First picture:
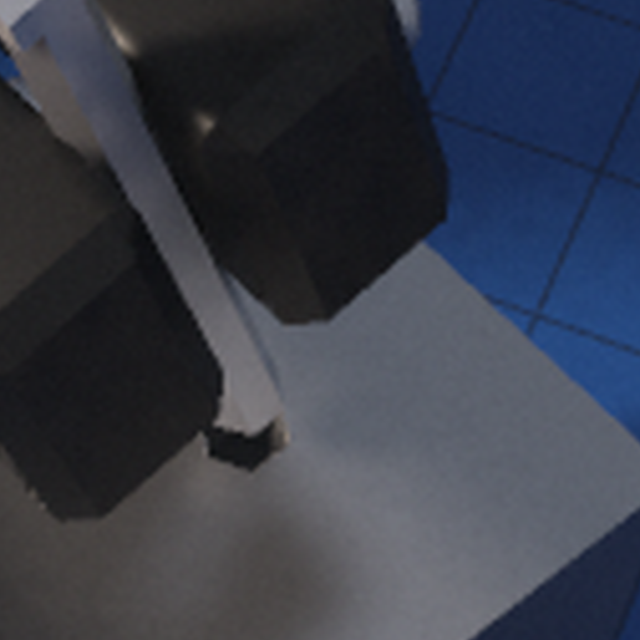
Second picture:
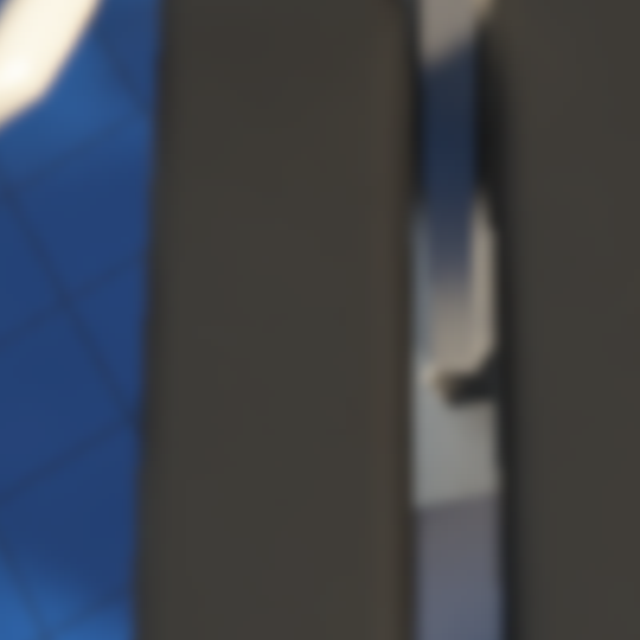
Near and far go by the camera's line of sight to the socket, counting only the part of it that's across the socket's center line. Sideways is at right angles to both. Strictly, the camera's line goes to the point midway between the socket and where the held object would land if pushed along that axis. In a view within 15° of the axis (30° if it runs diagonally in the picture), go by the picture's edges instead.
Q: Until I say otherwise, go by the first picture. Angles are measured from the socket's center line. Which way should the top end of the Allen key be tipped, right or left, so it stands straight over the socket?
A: It should be tipped right.

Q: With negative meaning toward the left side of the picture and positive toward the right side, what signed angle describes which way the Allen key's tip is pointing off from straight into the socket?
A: +15°

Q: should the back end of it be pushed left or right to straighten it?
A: right

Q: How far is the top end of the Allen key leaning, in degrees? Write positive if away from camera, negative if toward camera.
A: -9°

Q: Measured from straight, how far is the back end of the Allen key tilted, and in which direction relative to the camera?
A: 9°, toward the camera

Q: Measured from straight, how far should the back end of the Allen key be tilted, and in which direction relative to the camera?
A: 9°, away from the camera
